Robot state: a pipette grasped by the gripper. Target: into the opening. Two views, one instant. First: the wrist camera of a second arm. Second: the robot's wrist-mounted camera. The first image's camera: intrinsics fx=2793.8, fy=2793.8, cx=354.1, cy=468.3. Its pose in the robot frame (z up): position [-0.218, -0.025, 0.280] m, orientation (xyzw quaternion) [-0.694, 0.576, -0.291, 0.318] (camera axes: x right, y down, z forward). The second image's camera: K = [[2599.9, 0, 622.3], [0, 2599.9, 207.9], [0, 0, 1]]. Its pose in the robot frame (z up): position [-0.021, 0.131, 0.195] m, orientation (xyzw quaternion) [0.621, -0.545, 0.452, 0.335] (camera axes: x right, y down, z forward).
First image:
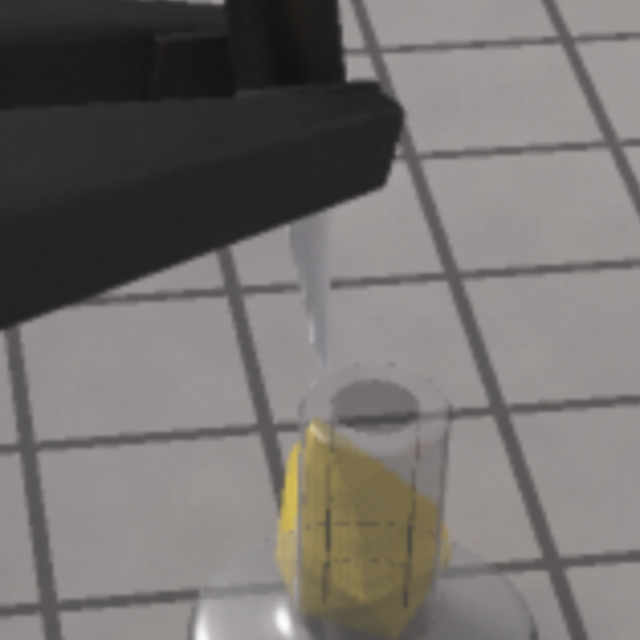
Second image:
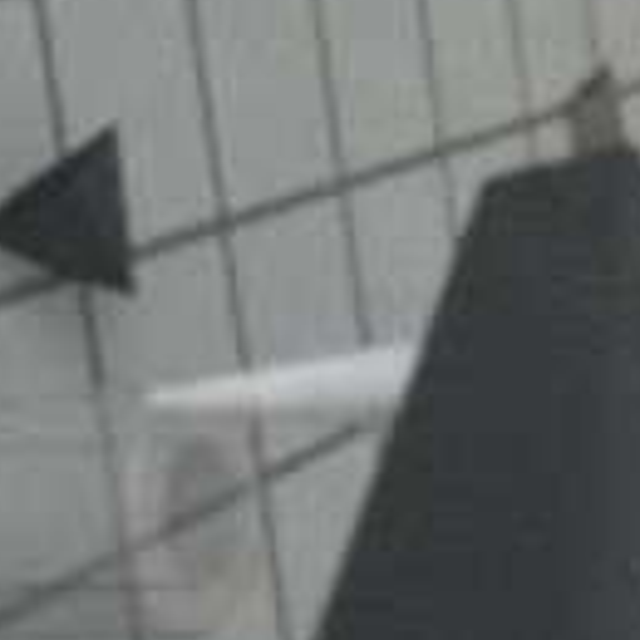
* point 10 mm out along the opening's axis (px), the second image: (360,505)
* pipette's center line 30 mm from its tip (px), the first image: (292,95)
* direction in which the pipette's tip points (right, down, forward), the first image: [0.09, 0.78, 0.62]
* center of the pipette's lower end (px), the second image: (153,402)
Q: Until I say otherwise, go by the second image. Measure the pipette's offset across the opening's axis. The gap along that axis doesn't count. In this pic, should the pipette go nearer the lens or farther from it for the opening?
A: Farther
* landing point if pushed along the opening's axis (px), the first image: (324,364)
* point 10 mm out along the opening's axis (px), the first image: (380,321)
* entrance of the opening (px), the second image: (203,511)
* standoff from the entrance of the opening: 0.2 mm
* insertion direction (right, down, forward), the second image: [-0.93, 0.08, 0.37]
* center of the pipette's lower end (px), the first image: (324,362)
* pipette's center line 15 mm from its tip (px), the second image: (378,387)
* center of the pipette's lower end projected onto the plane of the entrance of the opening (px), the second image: (149,402)
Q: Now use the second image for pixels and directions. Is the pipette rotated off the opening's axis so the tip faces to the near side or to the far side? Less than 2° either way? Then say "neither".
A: far side
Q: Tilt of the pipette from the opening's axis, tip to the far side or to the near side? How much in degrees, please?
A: far side, 7°
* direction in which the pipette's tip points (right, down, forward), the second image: [-0.87, 0.09, 0.48]
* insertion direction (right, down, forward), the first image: [-0.04, 0.78, 0.63]
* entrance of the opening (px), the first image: (375,406)
